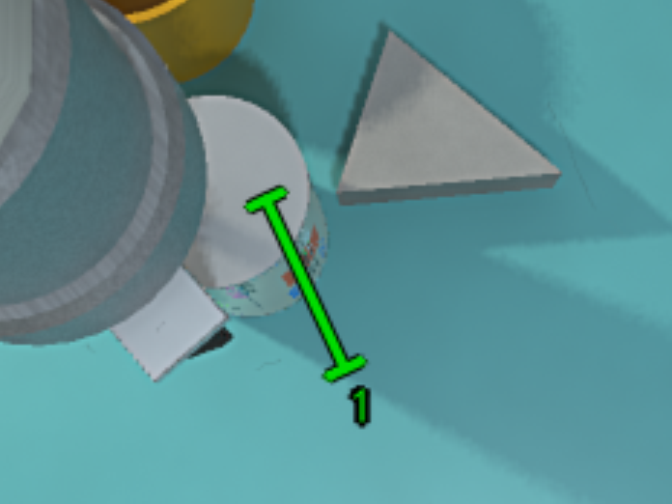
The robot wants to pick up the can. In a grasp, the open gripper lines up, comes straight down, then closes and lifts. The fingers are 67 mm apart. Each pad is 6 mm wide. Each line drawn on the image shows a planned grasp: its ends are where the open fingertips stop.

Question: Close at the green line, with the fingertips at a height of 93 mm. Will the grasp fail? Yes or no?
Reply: Yes
